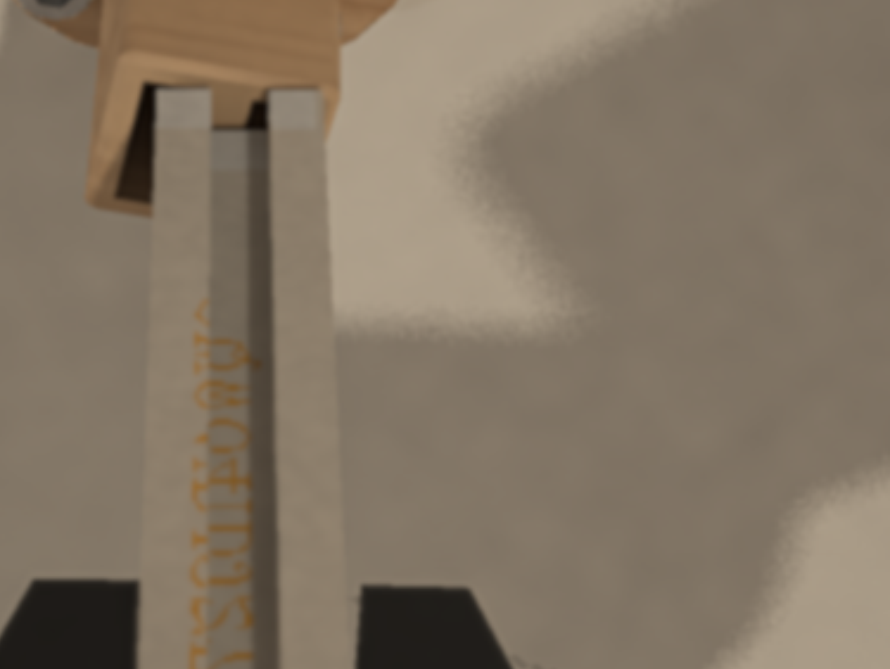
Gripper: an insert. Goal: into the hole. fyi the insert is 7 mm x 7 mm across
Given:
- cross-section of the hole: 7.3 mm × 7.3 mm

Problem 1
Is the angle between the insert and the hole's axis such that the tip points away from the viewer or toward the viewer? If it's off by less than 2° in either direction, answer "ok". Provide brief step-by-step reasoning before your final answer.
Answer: Tip at [239, 147]
20 mm back along its center line: [241, 499]
If it were straight, that would be at [228, 515]
The difference has a component of 15.6 px toward the viewer
At about 16.56 px/mm, that's 15.6 / 16.56 = 0.9 mm
Its back end leans asin(0.9 / 20) = 3° that way, so its tip points away from the viewer
Final answer: Away
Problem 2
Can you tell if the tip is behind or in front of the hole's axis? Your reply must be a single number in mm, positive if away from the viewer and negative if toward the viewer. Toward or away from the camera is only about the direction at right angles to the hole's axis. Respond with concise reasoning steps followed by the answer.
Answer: Tip at [239, 147], hole at [209, 154]
Gap along the axis ≈ 0.4 mm
Pushed straight in, it lands at [239, 141]
Its miss has a component of 14.9 px toward the viewer
Scale that way ≈ 16.55 px/mm
Offset = 14.9 / 16.55 = 0.9 mm
Final answer: -0.9
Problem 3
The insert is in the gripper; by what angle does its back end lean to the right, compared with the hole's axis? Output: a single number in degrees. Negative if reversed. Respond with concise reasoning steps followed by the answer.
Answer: Tip at [239, 147]
20 mm back along its center line: [241, 499]
If it were straight, that would be at [228, 515]
The difference has a component of 12.4 px to the right
At about 26.78 px/mm, that's 12.4 / 26.78 = 0.5 mm
Its back end leans asin(0.5 / 20) = 1° that way, so its tip points to the left
Final answer: 1
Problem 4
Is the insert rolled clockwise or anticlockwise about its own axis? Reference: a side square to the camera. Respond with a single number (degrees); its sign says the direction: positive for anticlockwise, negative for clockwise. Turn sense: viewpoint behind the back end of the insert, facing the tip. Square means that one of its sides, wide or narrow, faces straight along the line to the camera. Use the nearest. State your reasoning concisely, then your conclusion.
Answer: Across its tip, its midline runs from [158, 146] to [320, 147]
Square to the camera, that would run from [158, 147] to [320, 146]
So it's rolled about 1° clockwise
Final answer: -1
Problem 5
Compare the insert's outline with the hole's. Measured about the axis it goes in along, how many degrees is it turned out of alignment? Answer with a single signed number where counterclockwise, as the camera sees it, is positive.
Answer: +12 degrees
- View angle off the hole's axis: 44°
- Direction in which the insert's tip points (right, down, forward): [-0.01, -0.66, 0.75]
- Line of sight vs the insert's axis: 41°
